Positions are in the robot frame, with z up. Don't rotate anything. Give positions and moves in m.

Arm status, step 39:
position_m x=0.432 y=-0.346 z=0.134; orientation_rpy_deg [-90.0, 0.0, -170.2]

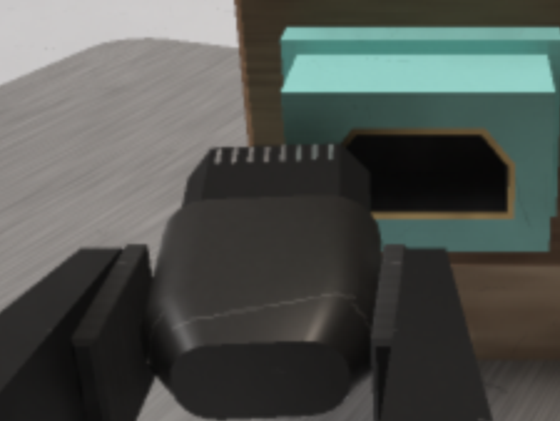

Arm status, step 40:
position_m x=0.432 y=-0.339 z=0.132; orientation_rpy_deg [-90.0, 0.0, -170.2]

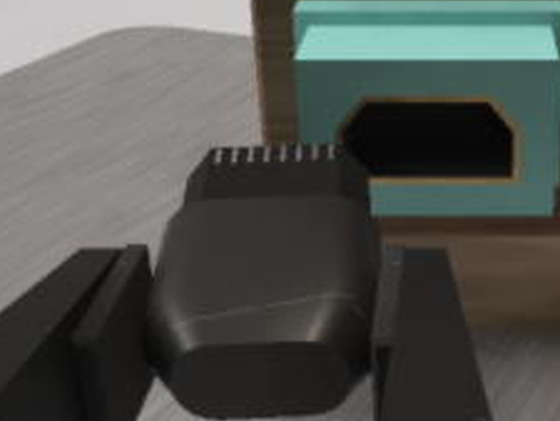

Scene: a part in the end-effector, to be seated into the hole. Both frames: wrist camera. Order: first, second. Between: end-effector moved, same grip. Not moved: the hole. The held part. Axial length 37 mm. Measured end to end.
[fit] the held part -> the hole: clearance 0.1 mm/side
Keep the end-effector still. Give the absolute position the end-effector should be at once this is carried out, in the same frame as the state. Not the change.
x=0.432 y=-0.339 z=0.132
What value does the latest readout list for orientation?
[-90.0, 0.0, -170.2]
